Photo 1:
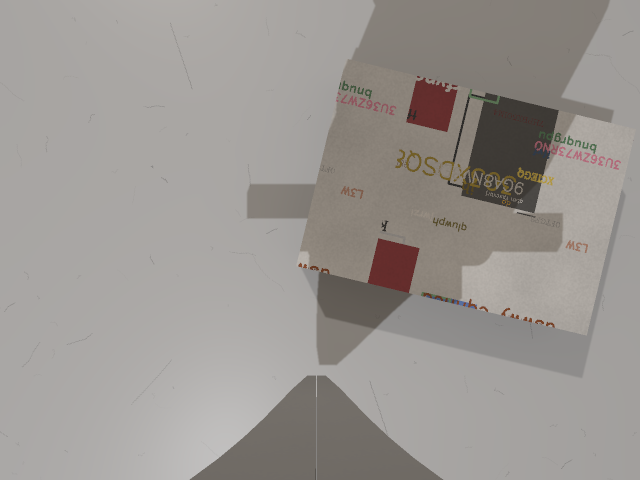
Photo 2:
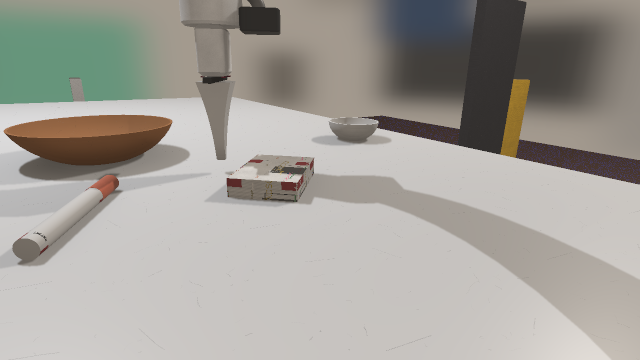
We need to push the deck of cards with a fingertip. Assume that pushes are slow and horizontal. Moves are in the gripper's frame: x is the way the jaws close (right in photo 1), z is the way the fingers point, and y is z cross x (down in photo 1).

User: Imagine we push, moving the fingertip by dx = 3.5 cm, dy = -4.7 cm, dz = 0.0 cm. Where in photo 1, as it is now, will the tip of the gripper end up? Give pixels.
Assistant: [420, 249]

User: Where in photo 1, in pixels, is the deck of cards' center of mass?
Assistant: [456, 200]

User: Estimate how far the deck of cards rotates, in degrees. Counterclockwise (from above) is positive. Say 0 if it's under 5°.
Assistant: 0
